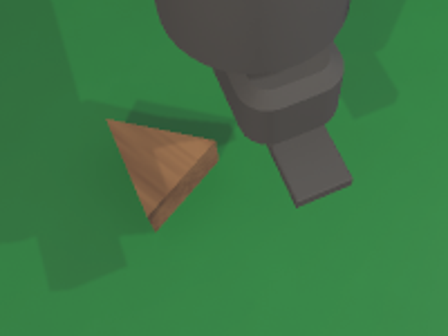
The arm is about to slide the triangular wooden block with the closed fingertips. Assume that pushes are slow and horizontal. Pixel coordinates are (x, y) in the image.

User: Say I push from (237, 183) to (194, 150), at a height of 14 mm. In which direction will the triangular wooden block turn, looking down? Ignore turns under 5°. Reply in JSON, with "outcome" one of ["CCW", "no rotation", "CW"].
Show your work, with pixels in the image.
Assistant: In the image, it goes mostly left.
The center of mass is at (159, 166). Projected to the push's height, it's at (158, 162).
The push's line passes above the center of mass.
Pushing left, above the center of mass, turns it counterclockwise.
Answer: {"outcome": "CCW"}
